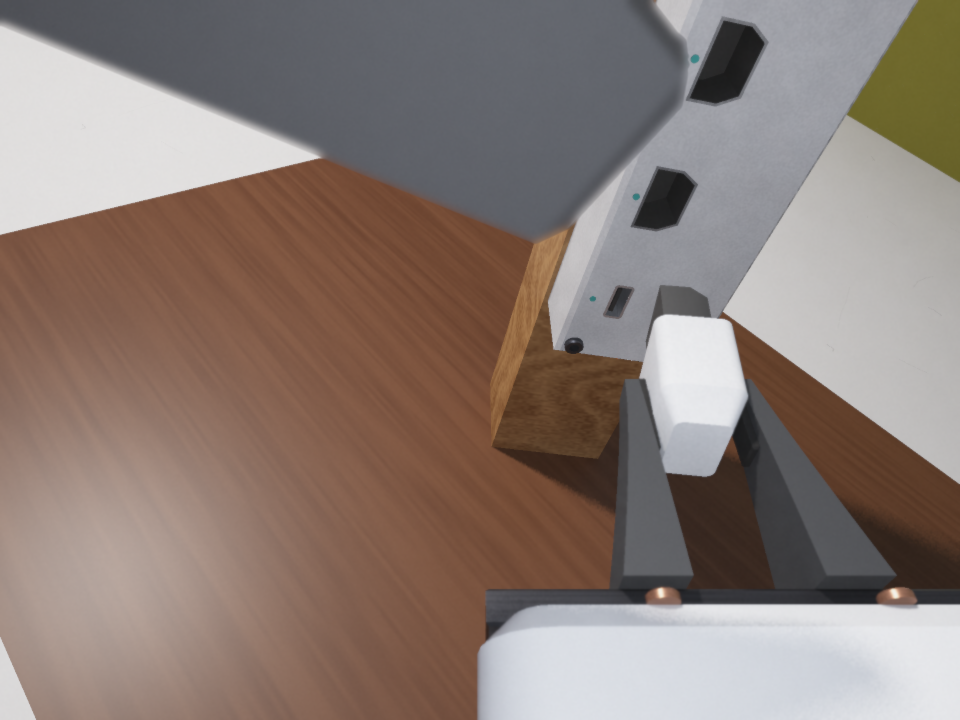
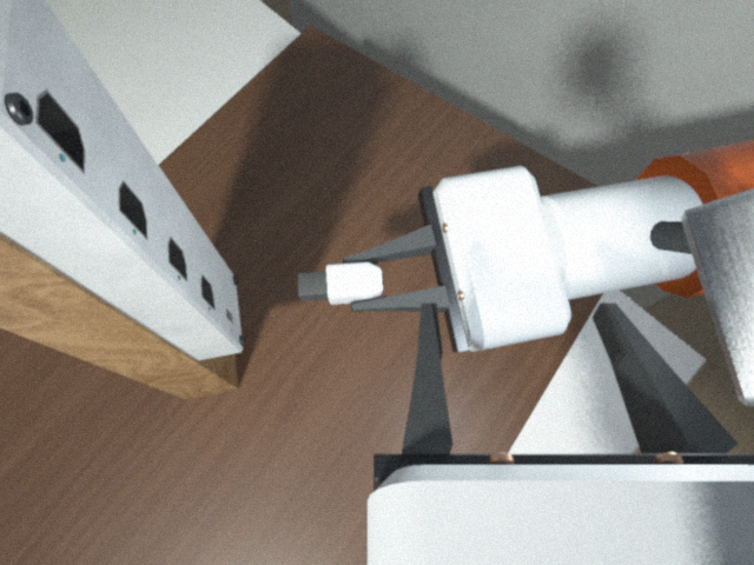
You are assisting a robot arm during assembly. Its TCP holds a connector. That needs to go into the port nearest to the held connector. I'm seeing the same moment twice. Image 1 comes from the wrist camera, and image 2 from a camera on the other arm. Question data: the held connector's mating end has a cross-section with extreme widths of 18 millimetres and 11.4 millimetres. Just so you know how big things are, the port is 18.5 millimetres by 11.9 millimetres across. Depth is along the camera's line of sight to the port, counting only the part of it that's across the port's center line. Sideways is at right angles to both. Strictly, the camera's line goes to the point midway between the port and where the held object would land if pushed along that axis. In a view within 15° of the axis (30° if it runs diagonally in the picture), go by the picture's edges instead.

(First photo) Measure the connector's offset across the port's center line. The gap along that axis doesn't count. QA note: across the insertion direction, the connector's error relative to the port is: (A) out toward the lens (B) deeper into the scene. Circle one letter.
B
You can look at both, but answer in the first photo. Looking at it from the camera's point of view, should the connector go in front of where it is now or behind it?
front
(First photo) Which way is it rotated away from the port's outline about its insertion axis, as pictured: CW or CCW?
CCW
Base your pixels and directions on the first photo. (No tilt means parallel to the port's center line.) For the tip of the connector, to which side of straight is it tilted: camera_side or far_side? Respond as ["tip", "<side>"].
["tip", "far_side"]
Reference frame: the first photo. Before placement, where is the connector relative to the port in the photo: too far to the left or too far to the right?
It's too far to the left.
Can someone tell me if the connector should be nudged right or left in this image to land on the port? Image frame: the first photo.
It should be nudged right.
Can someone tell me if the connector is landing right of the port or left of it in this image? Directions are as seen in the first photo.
It's landing left of it.
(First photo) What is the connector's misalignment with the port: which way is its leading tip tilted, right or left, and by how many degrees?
Right, 6 degrees
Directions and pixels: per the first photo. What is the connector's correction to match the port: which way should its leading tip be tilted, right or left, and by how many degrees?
Left, 6 degrees
